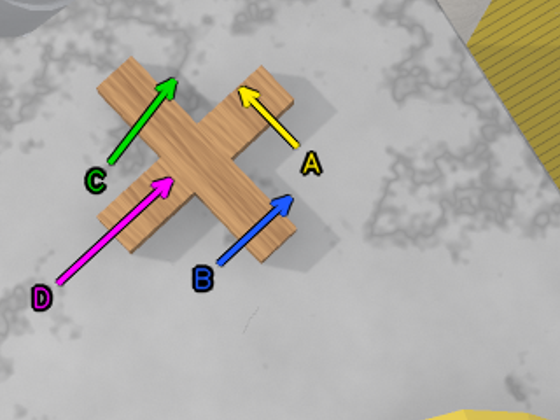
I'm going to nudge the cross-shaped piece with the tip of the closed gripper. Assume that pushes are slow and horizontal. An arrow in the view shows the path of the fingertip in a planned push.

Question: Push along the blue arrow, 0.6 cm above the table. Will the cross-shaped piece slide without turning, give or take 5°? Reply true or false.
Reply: false
